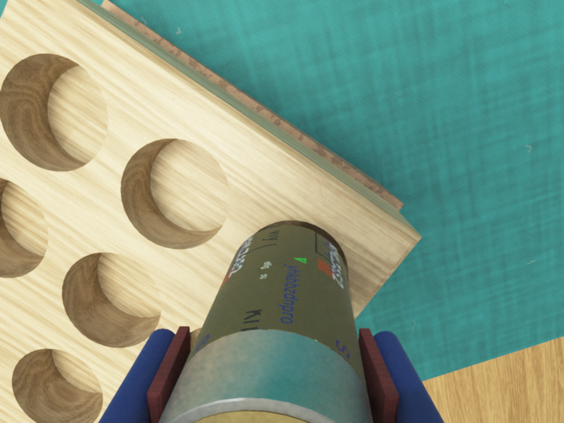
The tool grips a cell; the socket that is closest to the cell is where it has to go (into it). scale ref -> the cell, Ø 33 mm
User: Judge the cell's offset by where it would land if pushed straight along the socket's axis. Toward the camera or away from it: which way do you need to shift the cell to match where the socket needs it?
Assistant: Away
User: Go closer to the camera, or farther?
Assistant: Farther.
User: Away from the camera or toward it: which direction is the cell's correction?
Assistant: Away from the camera.
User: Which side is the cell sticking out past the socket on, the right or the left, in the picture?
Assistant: left
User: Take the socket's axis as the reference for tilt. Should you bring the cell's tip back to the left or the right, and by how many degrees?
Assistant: The right, 2.0°
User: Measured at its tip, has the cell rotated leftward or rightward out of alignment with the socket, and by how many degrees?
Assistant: Leftward, 2.0°
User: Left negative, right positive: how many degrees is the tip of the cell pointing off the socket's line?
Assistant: -2.0°
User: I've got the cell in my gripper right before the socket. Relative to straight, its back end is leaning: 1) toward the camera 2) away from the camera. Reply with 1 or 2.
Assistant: 2
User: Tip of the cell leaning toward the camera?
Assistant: Yes
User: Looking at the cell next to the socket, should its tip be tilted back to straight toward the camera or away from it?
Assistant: Its tip should be tilted back away from the camera.
